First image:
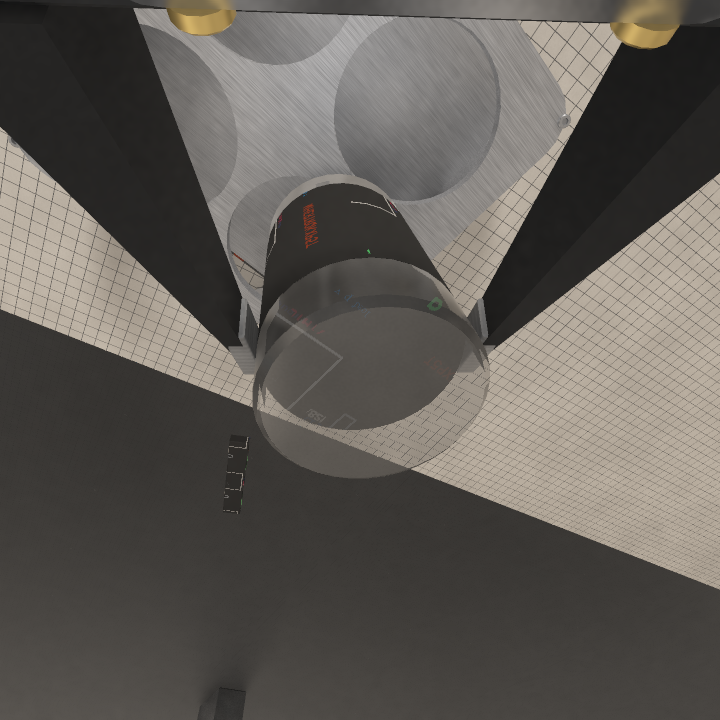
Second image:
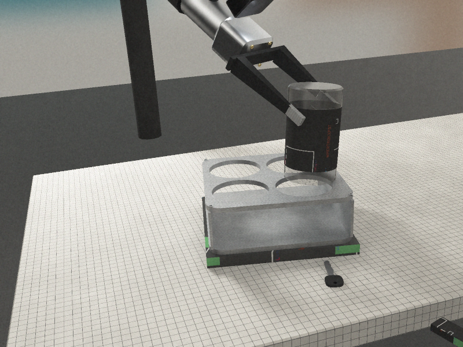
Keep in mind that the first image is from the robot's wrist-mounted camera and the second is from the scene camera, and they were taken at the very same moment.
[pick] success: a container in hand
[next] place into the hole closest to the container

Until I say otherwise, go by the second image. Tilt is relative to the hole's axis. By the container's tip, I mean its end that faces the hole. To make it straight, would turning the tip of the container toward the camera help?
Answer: No

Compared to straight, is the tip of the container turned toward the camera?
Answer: Yes

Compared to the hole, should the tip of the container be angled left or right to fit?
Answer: Right.

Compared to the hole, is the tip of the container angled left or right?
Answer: Left.

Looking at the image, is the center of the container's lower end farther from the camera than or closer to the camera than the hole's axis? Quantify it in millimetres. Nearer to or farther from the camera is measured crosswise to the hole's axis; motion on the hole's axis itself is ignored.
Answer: 17.3 mm farther

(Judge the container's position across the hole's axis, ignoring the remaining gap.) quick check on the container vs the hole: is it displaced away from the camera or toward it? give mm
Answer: away from the camera, 17.3 mm
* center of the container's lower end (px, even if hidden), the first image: (337, 244)
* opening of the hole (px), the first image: (299, 251)
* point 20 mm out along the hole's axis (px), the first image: (296, 268)
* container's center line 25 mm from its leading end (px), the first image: (342, 267)
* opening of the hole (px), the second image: (303, 185)
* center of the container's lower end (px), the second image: (309, 177)
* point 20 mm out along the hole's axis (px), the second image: (303, 169)
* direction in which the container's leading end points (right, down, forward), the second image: [-0.02, 0.95, 0.31]
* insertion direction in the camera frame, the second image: [0.05, 0.93, 0.36]
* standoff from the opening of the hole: 2.8 mm
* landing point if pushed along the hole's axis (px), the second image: (309, 179)
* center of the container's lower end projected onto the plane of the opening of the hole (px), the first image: (337, 242)

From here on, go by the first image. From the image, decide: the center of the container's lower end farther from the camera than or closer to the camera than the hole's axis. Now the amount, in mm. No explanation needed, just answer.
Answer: 6.8 mm closer

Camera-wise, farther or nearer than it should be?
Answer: Nearer
